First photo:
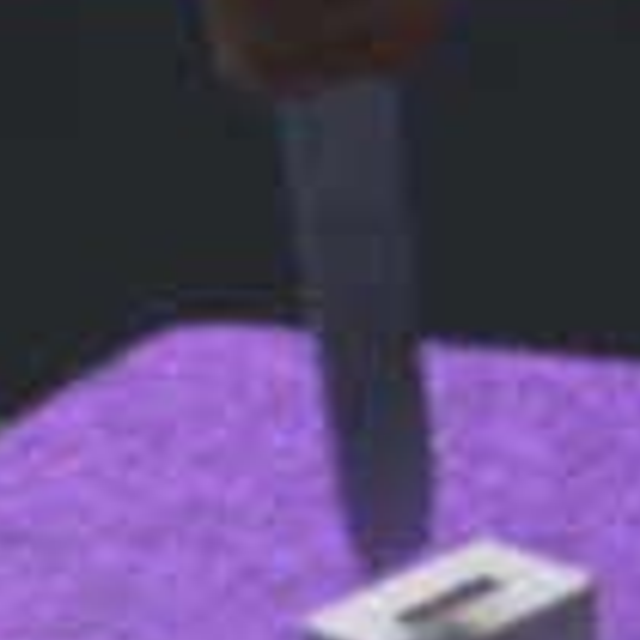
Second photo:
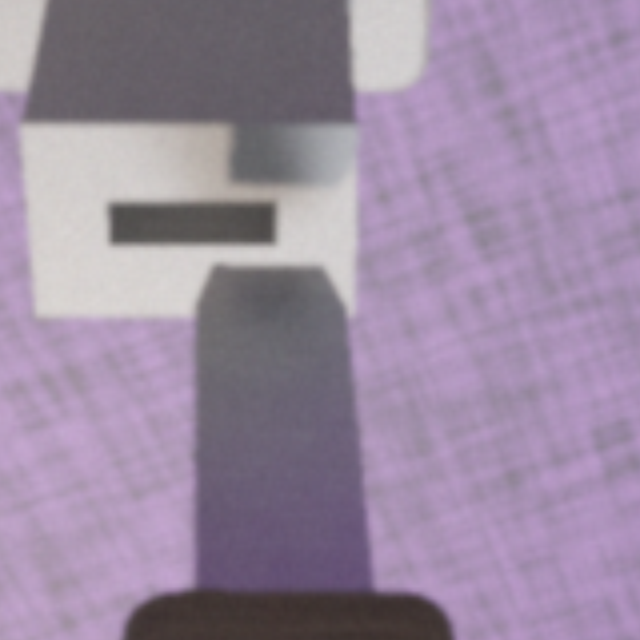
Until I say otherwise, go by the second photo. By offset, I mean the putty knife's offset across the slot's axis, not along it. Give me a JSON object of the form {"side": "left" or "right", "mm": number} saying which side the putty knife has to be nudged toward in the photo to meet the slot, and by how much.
{"side": "left", "mm": 6.6}

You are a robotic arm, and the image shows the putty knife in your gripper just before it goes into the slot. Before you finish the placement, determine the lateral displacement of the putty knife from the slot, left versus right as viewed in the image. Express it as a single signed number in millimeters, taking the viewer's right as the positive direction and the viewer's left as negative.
+6.6 mm

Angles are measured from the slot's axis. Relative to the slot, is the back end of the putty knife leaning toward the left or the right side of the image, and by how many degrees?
Toward the right side, 2 degrees

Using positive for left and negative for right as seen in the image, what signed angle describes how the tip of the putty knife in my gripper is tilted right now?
2°

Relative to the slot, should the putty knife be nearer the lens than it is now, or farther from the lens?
Nearer
